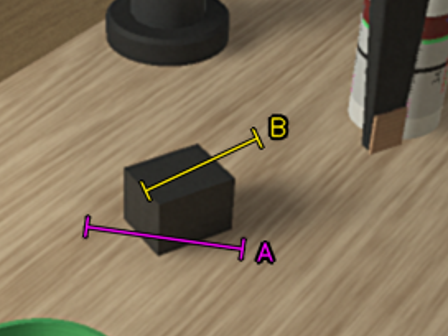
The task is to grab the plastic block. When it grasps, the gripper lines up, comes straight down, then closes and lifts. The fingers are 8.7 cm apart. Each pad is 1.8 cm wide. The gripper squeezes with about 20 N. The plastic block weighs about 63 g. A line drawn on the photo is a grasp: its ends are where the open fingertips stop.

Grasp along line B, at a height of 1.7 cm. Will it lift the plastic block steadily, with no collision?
No
